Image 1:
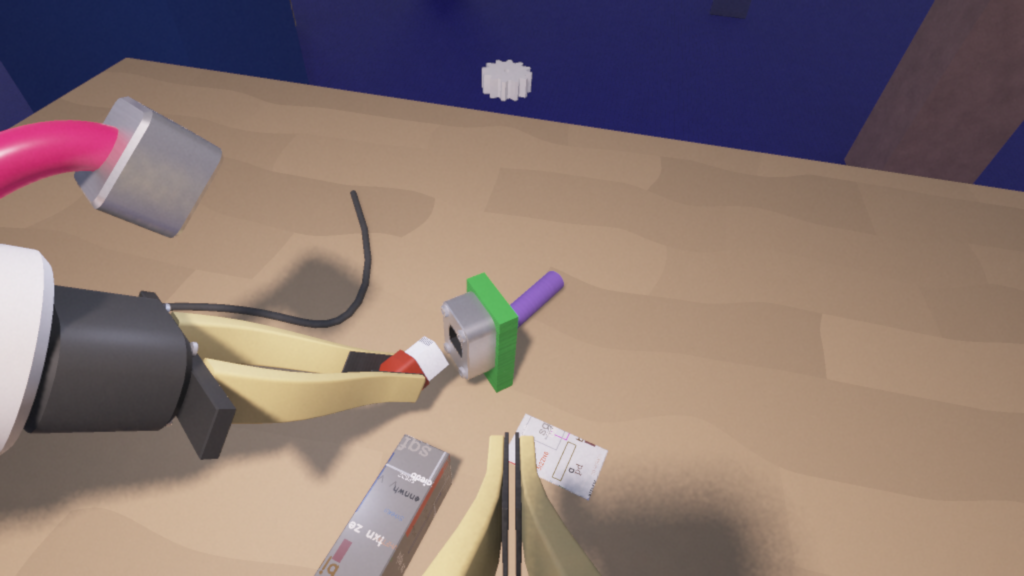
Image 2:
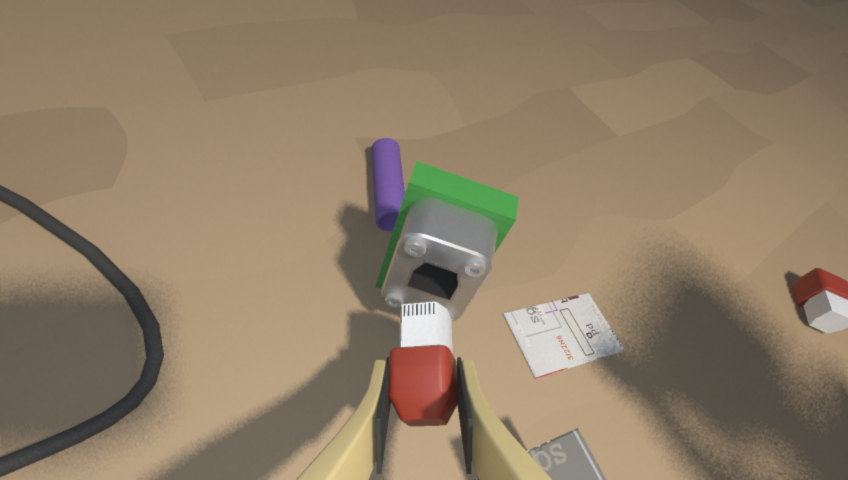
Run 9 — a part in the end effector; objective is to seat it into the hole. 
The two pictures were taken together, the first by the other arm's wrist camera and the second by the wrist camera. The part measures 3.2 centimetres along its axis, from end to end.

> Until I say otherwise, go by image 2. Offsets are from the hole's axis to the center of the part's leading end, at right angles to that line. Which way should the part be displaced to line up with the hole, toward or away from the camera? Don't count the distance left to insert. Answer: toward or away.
toward
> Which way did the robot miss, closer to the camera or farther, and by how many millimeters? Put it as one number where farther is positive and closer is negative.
+1.5 mm
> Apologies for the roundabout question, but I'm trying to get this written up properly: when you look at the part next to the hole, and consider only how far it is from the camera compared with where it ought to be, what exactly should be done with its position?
Move it closer to the camera
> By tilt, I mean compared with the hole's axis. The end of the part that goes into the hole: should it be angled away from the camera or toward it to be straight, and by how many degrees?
Away from the camera, 9.3°
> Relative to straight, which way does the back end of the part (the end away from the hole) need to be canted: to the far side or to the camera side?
Camera side
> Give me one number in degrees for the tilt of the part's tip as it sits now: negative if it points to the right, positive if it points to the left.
+13.4°
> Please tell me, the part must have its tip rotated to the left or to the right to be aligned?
To the right.
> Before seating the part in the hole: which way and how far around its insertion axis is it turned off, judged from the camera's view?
counterclockwise 25.5°
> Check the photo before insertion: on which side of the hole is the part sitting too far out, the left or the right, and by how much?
The left, 0.8 mm
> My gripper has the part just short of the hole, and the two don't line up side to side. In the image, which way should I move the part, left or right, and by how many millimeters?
Right, 0.8 mm
